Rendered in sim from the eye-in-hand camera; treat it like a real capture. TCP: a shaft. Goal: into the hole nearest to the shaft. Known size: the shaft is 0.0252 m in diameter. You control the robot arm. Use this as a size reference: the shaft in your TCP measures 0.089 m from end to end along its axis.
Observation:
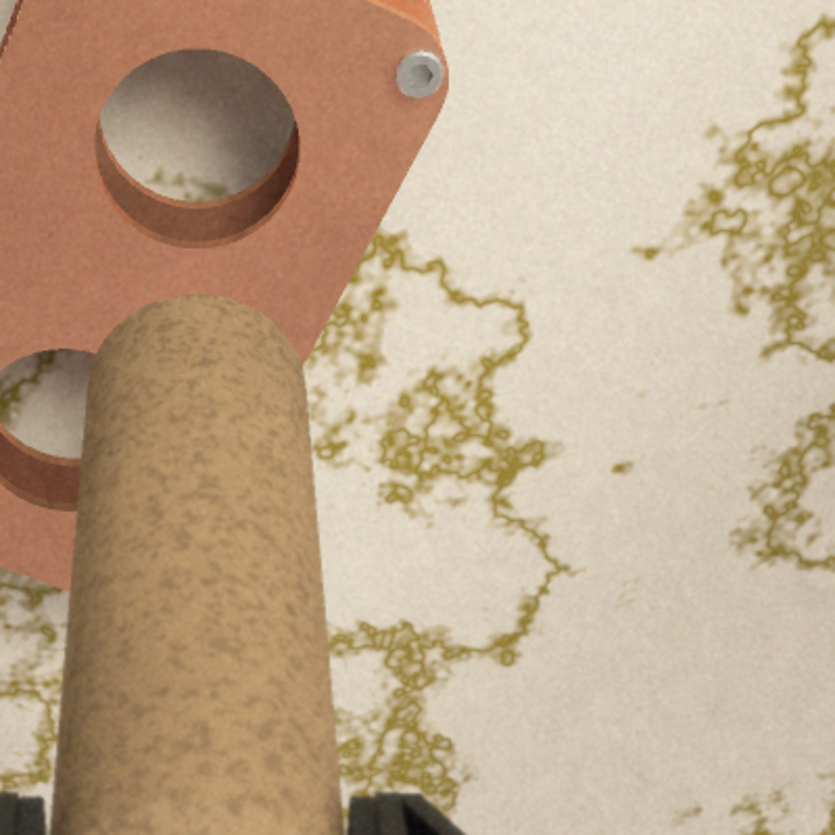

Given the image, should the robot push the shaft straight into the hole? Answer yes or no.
Yes. It's lined up and straight, so slide it straight in.
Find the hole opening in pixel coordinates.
(197, 152)
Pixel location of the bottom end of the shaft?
(196, 386)
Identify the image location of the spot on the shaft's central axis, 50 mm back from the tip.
(196, 646)
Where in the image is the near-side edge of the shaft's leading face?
(196, 302)
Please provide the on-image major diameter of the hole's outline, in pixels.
206 px
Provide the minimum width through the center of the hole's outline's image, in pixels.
199 px
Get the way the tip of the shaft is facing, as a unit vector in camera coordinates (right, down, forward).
[0.00, -0.66, 0.75]
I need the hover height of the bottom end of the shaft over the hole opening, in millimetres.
65.0 mm
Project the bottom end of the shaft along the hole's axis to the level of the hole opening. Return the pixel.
(196, 157)
